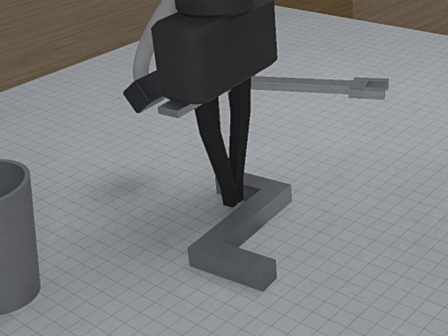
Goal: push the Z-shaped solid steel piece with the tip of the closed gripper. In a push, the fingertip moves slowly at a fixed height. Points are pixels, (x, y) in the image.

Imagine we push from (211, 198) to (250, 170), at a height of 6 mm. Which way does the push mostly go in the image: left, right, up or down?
right

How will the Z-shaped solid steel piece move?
It slides, and turns clockwise by about 25° (seen from above).
